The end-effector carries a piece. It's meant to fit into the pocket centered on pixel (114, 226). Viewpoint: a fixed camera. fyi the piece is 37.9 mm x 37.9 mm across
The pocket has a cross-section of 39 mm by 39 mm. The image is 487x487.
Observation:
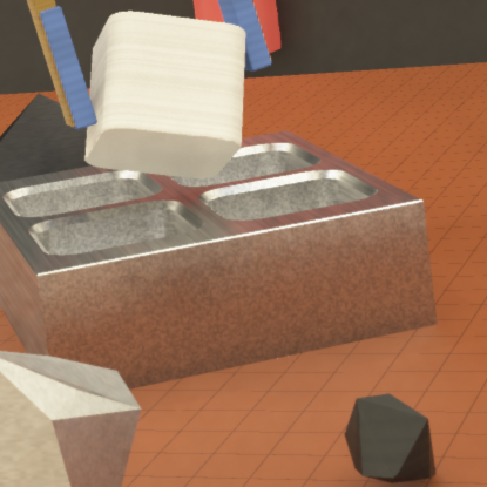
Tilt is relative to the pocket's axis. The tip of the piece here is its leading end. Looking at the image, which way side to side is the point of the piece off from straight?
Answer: Left
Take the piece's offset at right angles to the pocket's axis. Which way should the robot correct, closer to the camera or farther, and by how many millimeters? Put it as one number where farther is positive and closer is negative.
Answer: -10 mm
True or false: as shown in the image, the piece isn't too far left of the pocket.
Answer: True
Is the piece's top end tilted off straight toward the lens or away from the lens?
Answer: Away from the lens, 29 degrees.
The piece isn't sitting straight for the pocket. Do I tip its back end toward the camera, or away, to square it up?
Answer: Toward
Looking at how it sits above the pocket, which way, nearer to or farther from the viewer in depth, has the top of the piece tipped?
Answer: Away from the viewer
